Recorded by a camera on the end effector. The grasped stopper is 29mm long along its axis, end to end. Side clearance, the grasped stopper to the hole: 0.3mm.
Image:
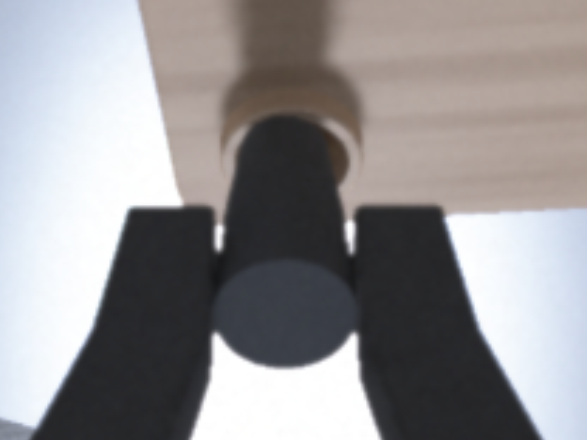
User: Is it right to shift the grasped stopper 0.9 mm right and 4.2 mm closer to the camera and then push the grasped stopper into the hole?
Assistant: No. That move goes the wrong way. Tilt the grasped stopper's tail end 9 degrees farther from the camera, pivoting on its tip. Shift the grasped stopper 0.9 mm right and 4.2 mm farther from the camera. Then slide it straight in.
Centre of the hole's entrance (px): x=291, y=163
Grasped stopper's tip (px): x=283, y=152
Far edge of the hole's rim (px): x=291, y=205
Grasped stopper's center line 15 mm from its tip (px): x=284, y=229
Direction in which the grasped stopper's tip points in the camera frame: [0.00, -0.58, 0.81]
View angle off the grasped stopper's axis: 33 degrees
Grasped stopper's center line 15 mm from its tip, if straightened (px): x=284, y=245
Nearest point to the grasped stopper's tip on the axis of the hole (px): x=291, y=178
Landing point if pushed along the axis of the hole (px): x=283, y=138
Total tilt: 9 degrees
